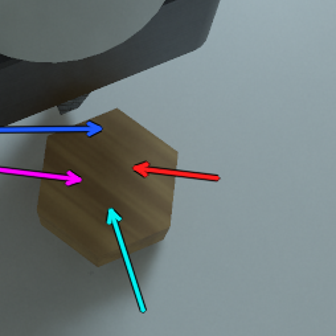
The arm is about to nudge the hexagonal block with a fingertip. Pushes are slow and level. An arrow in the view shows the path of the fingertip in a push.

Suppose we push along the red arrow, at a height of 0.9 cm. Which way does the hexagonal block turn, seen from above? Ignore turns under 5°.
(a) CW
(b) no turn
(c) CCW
c
